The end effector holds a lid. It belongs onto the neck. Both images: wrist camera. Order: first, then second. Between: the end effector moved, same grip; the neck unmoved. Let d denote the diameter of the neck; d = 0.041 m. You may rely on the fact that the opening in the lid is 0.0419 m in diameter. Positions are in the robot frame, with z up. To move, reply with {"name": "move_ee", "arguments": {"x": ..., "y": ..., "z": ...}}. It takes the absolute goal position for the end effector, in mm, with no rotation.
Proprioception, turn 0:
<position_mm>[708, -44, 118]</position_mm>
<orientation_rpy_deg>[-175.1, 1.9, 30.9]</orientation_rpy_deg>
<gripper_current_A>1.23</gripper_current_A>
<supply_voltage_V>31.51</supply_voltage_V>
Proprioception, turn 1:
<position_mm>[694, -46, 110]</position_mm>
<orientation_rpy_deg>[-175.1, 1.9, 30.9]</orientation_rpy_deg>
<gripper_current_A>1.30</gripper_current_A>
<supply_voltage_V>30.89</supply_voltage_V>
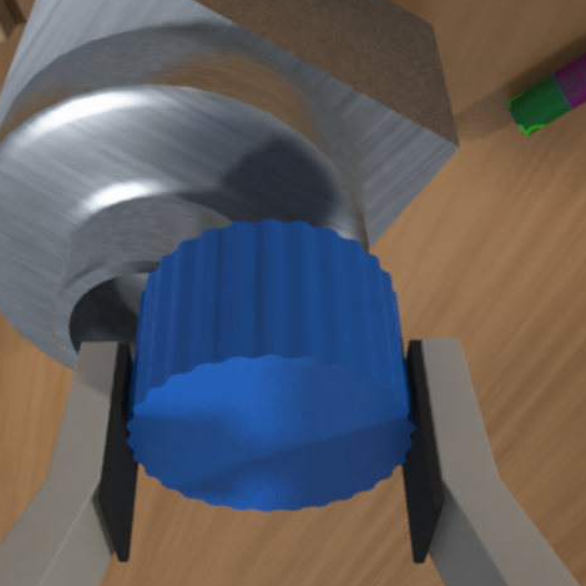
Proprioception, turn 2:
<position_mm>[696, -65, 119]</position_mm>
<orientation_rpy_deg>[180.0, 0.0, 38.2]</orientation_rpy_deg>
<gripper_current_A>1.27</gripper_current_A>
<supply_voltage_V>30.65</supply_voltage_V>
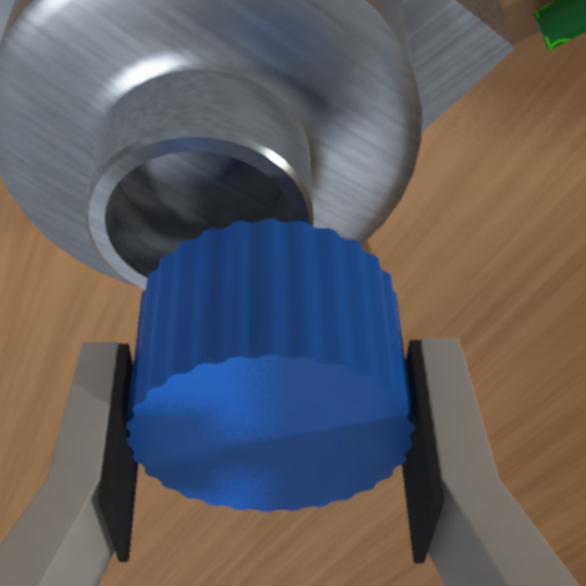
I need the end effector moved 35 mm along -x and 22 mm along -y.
{"name": "move_ee", "arguments": {"x": 661, "y": -87, "z": 119}}
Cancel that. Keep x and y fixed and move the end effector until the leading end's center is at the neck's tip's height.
{"name": "move_ee", "arguments": {"x": 696, "y": -65, "z": 108}}
